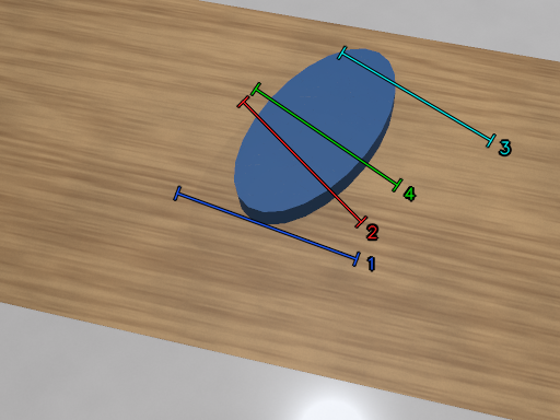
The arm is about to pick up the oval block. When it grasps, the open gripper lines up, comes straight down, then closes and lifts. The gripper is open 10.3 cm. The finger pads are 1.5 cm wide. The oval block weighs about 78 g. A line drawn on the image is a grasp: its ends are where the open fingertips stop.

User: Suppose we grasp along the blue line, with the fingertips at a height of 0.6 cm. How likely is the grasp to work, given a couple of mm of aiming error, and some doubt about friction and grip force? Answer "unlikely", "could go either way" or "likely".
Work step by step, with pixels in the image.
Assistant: Open fingertips: (177, 193) and (356, 259)
Way in: clear.
The fingers overlap it by 0.8 cm from their tips.
They meet a corner or a slope.
That's too steep for friction to hold.
Answer: unlikely
